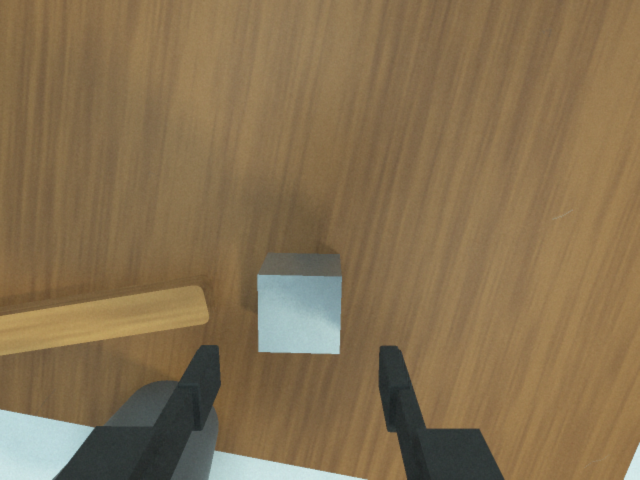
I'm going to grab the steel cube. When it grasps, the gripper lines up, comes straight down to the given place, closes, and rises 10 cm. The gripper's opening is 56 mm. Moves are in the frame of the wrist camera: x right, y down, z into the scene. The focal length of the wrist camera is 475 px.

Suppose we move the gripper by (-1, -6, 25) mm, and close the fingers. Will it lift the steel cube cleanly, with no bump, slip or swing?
No
